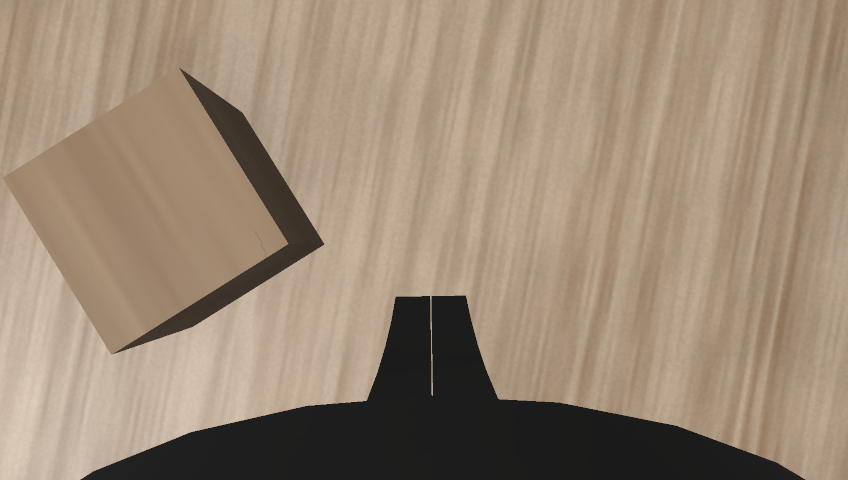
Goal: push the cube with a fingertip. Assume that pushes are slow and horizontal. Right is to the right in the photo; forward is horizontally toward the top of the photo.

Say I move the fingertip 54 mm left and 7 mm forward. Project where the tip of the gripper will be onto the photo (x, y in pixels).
[131, 283]

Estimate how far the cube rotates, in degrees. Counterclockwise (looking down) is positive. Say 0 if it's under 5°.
-32

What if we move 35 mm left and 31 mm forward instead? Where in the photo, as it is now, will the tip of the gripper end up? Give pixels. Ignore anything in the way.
[235, 150]

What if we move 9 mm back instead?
[431, 374]

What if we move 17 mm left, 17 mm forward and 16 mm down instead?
[348, 227]
